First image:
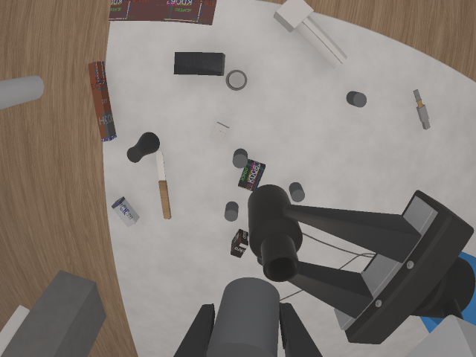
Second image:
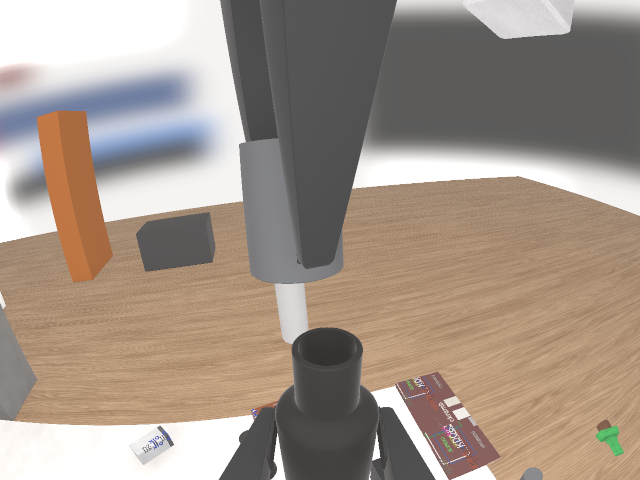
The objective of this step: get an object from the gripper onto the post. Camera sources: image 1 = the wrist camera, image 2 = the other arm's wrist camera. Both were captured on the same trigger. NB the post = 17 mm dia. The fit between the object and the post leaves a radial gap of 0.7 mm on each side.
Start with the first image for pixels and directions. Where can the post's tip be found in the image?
[281, 269]

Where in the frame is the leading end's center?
[251, 297]

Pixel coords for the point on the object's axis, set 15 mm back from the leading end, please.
[247, 325]

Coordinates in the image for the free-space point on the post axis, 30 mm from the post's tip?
[291, 320]

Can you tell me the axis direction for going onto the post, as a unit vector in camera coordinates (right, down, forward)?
[0.00, -0.35, 0.94]

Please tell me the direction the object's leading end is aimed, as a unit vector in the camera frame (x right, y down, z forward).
[0.13, -0.35, 0.93]

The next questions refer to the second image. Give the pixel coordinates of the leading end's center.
[296, 267]

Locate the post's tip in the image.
[327, 346]

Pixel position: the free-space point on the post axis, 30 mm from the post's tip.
[327, 225]

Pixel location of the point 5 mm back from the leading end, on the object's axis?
[295, 248]

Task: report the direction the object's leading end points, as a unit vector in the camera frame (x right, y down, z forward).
[0.05, 0.97, 0.24]

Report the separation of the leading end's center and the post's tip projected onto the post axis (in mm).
15.0

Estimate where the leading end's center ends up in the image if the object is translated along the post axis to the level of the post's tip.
[299, 318]

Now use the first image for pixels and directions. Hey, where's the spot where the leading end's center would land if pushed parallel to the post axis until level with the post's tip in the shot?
[250, 273]

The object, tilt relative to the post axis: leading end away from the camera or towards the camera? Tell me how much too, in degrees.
1° away

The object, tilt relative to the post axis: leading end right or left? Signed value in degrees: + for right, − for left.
8

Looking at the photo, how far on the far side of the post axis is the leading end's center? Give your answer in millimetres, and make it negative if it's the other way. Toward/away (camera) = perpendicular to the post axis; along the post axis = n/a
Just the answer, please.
0.4
